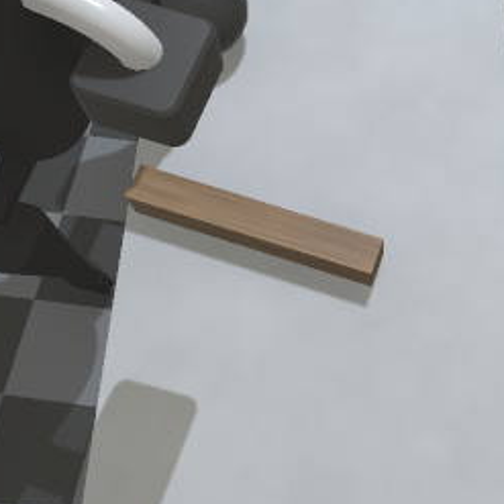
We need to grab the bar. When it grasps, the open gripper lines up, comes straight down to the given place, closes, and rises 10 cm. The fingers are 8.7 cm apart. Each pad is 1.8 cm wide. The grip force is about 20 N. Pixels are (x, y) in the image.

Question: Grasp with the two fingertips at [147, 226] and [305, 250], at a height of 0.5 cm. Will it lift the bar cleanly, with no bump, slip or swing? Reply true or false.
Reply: false
